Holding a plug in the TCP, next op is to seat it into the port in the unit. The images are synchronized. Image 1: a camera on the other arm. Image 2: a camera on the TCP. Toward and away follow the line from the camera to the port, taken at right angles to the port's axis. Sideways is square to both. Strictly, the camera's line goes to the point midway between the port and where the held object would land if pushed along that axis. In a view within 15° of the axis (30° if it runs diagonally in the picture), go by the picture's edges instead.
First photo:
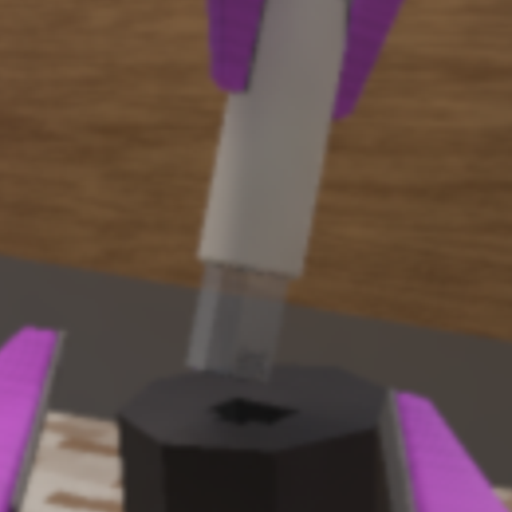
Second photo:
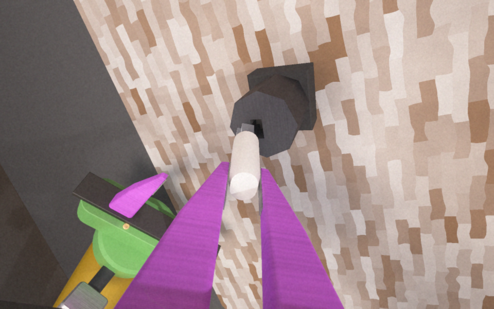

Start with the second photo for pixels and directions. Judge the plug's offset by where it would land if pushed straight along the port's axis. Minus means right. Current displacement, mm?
3 mm
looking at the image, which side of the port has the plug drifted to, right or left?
left
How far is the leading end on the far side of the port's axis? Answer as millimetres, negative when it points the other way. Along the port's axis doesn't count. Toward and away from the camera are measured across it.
3
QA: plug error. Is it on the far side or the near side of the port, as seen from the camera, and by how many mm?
Far side, 3 mm
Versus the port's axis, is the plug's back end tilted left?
no
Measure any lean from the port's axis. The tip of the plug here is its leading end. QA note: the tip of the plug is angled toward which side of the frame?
Left
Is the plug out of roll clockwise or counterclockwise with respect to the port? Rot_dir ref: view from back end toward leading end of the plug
clockwise
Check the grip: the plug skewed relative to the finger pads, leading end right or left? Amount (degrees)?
0°
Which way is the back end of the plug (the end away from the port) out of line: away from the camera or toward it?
Toward it
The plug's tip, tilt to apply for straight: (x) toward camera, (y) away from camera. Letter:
x
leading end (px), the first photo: (228, 374)
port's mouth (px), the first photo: (252, 410)
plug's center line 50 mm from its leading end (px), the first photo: (294, 25)
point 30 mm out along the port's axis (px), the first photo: (243, 205)
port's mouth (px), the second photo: (257, 129)
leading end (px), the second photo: (246, 133)
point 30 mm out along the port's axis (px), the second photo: (238, 152)
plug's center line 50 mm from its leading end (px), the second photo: (244, 181)
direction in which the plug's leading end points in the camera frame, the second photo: [0.02, -0.47, 0.88]
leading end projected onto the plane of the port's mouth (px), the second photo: (249, 128)
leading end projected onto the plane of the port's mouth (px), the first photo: (230, 418)
